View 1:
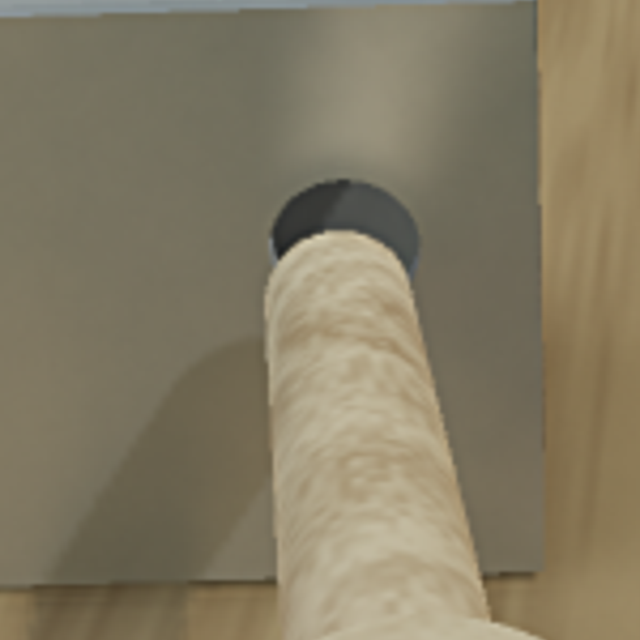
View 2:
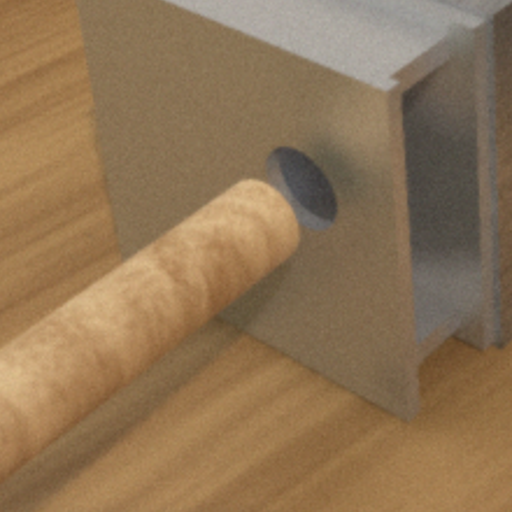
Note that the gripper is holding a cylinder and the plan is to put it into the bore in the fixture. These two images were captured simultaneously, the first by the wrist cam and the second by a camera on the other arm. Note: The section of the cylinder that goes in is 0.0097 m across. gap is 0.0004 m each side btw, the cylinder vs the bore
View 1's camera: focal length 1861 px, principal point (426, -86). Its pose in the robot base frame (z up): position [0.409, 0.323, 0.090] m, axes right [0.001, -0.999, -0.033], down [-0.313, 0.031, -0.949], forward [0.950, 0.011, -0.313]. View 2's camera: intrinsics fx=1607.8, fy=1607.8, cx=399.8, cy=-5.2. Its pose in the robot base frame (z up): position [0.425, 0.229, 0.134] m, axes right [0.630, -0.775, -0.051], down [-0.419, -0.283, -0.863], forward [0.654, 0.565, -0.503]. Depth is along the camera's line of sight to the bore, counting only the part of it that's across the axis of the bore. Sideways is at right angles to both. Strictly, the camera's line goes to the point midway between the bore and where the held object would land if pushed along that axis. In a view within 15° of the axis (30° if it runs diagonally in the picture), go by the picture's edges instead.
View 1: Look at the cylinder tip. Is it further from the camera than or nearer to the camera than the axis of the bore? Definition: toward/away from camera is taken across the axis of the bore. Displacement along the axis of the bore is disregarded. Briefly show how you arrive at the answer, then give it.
View 1: tip at (337, 298), bore at (344, 248)
View 2: tip at (265, 218), bore at (301, 188)
Let g be the gap along the axis, d the offset away from view 1's camera, and s the offset to the right in view 1
s ≈ -0.2 mm
In view 1 it looks 3.3 mm out along the axis: 0.48 g + 0.88 d = 3.3
In view 2 it looks 5.0 mm out along the axis: 0.83 g + 0.45 d - 0.33 s = 5.0
Solving: g = 5.6 mm, d = 0.7 mm
Answer: further

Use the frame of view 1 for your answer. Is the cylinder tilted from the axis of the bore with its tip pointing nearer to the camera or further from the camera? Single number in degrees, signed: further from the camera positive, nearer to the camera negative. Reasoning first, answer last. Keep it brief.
Tip at (337, 298)
30 mm back along its center line: (371, 532)
If it were straight, that would be at (310, 596)
The difference has a component of 63.8 px nearer to the camera
At about 16.49 px/mm, that's 63.8 / 16.49 = 3.9 mm
Its rear end leans asin(3.9 / 30) = 7° that way, so its tip points further from the camera
Answer: 7

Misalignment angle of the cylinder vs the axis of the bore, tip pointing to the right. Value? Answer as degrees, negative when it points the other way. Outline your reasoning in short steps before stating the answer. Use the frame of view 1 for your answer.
Tip at (337, 298)
30 mm back along its center line: (371, 532)
If it were straight, that would be at (310, 596)
The difference has a component of 54.9 px to the right
At about 19.61 px/mm, that's 54.9 / 19.61 = 2.8 mm
Its rear end leans asin(2.8 / 30) = 5° that way, so its tip points to the left
Answer: -5
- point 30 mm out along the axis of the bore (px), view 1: (321, 517)
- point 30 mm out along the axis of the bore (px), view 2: (94, 342)
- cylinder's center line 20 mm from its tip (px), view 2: (141, 310)
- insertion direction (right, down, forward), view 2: [0.63, -0.42, 0.65]
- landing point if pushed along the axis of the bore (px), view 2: (299, 193)
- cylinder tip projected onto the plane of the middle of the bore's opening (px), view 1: (341, 257)

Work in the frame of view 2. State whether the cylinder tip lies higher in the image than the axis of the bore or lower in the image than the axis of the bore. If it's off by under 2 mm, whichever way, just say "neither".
neither
